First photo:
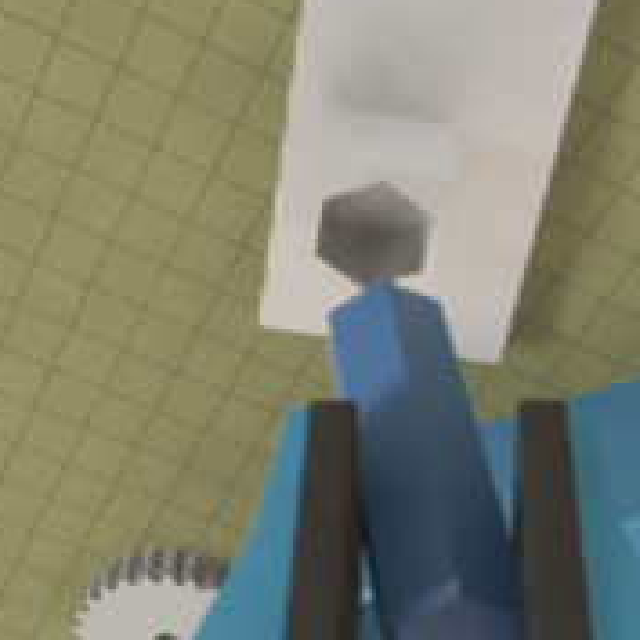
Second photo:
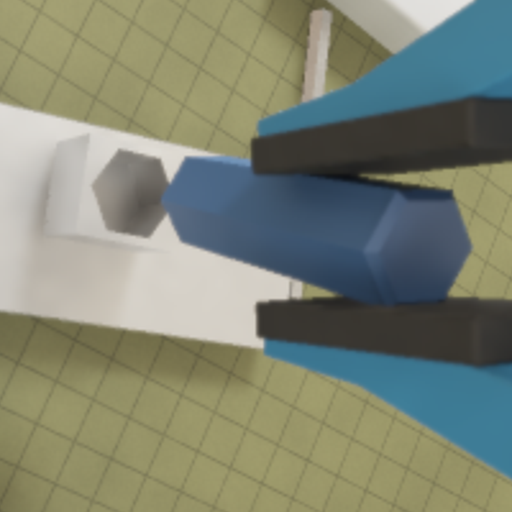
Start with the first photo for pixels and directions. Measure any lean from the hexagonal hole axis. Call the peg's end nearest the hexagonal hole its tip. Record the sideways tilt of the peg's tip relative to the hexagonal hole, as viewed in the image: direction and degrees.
Left, 9°
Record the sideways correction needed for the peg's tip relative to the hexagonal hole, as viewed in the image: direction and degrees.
Right, 9°
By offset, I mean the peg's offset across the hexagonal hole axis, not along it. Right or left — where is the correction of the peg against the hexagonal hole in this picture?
Left
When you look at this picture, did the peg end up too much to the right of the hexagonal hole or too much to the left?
right
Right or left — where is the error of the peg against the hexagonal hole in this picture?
Right
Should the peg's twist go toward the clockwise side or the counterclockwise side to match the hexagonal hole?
clockwise
